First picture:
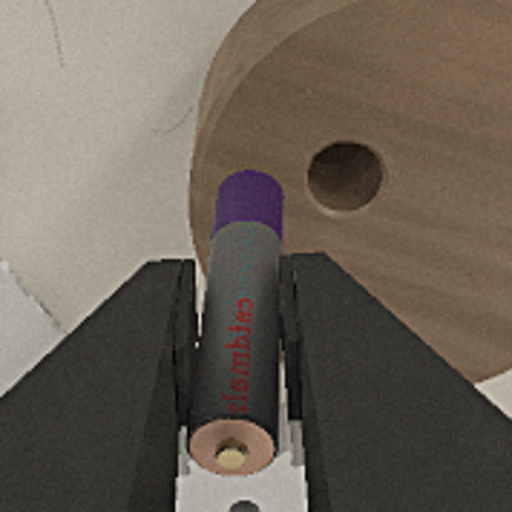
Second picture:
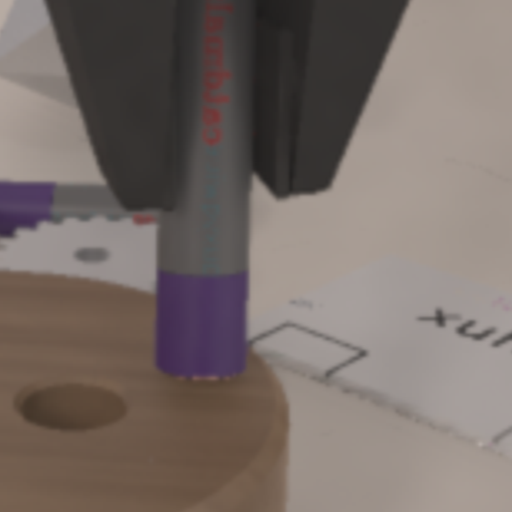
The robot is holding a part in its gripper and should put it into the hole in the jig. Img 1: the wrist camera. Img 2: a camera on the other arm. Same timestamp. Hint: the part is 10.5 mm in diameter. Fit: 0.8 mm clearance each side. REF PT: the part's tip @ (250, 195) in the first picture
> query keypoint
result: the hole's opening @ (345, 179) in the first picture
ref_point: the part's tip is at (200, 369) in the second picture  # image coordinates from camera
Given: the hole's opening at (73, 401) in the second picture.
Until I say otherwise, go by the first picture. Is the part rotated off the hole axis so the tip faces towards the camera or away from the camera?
Towards
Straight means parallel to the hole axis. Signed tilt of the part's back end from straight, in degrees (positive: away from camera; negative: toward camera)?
+12°
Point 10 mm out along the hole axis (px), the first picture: (353, 208)
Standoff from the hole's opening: 2 mm
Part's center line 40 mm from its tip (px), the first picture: (234, 417)
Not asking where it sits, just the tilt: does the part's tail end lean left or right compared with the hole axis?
Left
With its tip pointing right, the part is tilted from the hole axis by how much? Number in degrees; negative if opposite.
5
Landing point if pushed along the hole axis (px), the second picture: (199, 383)
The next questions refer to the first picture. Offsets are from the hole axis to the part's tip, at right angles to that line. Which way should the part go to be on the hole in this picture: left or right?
right
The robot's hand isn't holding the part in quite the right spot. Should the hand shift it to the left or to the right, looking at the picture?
It should shift it to the right.
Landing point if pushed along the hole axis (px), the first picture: (250, 190)
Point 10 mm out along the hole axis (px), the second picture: (71, 323)
